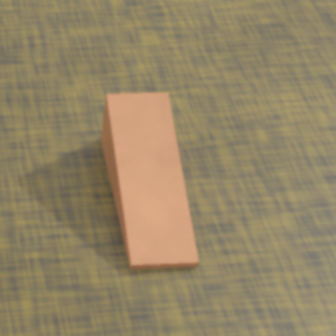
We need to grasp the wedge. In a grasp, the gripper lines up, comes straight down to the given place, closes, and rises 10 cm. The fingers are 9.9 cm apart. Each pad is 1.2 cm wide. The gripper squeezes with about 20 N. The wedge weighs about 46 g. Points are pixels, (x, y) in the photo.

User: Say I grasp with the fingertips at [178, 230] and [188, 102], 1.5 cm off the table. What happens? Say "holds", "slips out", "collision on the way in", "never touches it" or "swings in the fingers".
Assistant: slips out
